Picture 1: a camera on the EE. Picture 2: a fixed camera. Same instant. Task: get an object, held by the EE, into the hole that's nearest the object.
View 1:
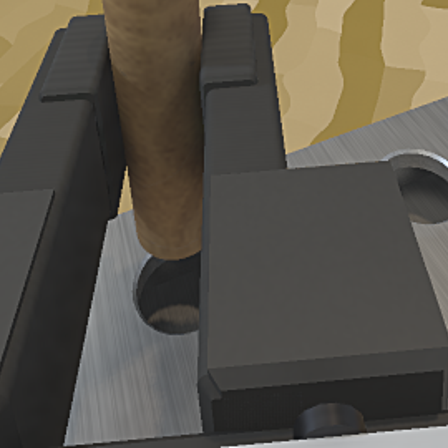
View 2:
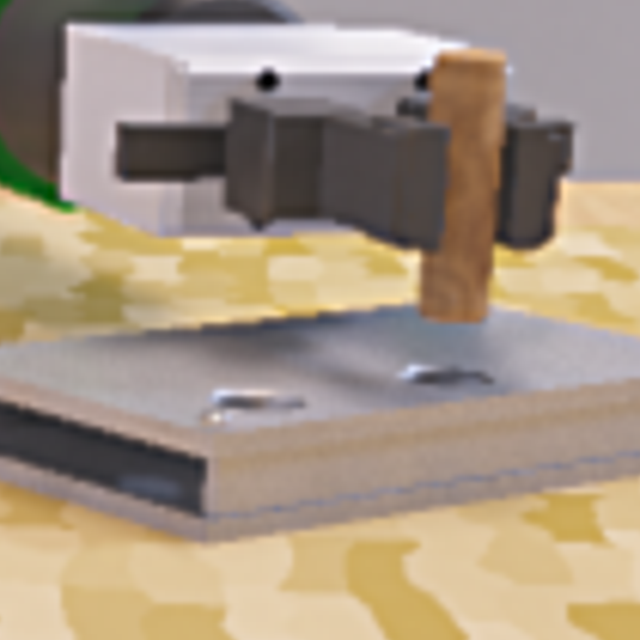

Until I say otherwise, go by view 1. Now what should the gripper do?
It's lined up and straight, so slide it straight in.
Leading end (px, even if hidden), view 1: x=178, y=224
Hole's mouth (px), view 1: x=184, y=279
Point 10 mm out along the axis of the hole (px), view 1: x=178, y=235
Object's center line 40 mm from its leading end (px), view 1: x=152, y=13
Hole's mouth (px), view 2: x=446, y=377
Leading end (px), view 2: x=452, y=317
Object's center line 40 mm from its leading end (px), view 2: x=466, y=99
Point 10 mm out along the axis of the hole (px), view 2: x=449, y=324
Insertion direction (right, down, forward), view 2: [-0.04, 0.97, 0.22]
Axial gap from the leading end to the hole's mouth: 11.3 mm
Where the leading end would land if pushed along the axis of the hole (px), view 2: x=448, y=378
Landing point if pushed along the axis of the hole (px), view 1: x=184, y=275
